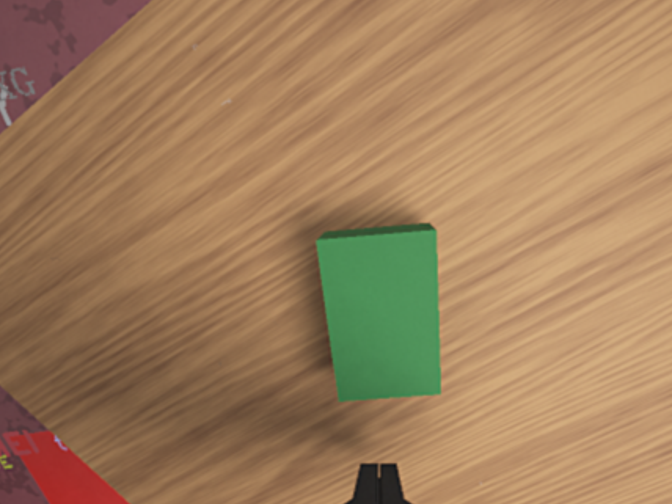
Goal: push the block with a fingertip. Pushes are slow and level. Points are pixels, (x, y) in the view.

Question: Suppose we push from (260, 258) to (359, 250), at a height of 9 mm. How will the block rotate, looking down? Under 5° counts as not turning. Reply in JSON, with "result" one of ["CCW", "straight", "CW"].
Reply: {"result": "CW"}
